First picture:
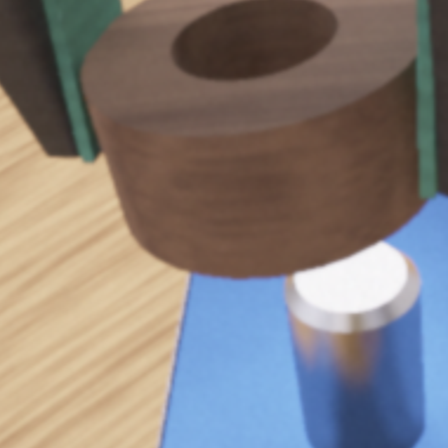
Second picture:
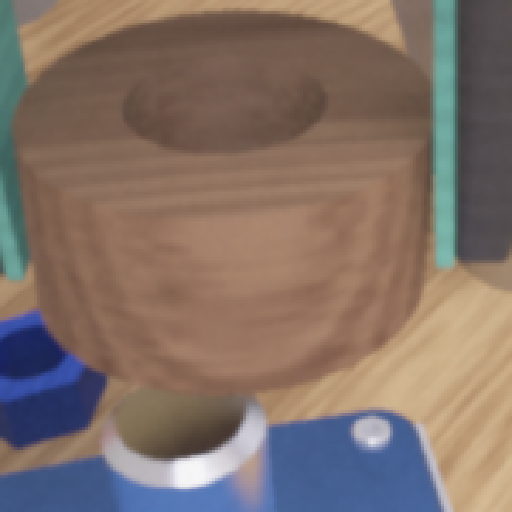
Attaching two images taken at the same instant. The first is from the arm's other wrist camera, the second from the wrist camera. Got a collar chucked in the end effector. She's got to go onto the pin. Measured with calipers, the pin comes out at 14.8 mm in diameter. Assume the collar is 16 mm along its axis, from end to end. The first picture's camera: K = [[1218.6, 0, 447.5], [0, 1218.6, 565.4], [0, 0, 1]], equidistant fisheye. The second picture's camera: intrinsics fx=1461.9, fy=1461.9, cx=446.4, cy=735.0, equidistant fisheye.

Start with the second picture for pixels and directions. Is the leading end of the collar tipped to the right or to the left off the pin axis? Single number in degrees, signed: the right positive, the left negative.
-3

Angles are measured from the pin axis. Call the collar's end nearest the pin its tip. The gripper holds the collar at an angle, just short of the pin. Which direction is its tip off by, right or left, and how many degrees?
Left, 3 degrees
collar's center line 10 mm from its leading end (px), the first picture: (264, 91)
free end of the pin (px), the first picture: (350, 273)
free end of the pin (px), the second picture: (180, 415)
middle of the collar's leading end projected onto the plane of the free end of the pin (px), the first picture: (295, 280)
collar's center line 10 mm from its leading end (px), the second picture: (226, 169)
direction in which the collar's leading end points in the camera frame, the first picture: [0.07, 0.57, 0.82]

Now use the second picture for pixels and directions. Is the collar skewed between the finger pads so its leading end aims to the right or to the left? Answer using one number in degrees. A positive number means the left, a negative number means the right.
4

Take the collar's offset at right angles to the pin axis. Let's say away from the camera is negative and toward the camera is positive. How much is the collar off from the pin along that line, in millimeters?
-1.0 mm

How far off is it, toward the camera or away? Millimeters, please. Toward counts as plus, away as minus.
-1.0 mm
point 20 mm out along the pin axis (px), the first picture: (336, 120)
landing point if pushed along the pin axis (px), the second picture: (245, 398)
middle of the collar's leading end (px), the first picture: (281, 174)
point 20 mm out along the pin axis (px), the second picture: (152, 232)
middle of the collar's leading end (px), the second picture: (230, 271)
